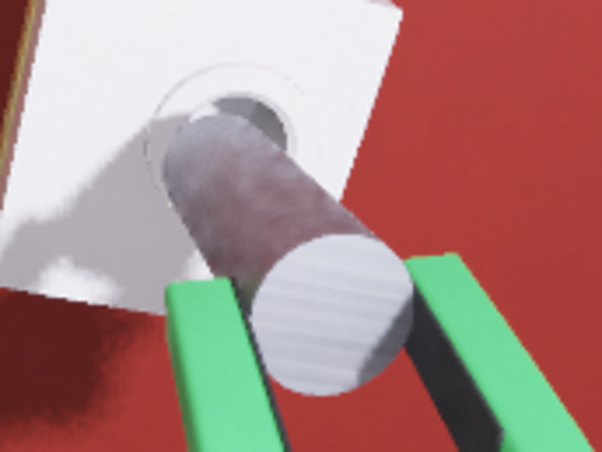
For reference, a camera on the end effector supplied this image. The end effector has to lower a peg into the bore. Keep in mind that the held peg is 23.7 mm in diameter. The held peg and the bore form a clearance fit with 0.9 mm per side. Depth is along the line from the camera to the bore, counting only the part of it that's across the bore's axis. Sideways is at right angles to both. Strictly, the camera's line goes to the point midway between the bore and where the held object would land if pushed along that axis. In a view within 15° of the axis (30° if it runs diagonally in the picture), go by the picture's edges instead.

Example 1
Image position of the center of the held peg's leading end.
[218, 168]
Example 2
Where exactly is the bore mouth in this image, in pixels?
[235, 151]
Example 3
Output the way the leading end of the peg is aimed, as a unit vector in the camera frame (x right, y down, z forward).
[-0.05, -0.31, 0.95]
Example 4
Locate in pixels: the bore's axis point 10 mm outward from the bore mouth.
[243, 168]
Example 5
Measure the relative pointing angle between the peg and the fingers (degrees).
9.1
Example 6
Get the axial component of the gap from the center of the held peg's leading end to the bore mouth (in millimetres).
22
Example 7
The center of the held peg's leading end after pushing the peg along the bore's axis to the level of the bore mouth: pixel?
[203, 130]
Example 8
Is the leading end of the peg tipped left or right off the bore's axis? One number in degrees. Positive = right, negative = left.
-5.7
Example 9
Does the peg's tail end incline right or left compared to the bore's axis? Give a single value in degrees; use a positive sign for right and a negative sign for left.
5.7
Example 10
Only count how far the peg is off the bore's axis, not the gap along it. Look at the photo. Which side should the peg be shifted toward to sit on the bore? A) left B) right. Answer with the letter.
B
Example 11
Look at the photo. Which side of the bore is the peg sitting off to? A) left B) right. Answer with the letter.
A
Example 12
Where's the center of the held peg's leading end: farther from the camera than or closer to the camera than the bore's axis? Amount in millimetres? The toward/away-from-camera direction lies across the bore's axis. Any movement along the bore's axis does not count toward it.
8 mm closer
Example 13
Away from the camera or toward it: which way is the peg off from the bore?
toward
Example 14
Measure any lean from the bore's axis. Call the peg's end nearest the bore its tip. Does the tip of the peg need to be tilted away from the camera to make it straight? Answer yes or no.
no
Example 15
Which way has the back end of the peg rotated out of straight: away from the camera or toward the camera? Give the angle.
Toward the camera, 7.3°
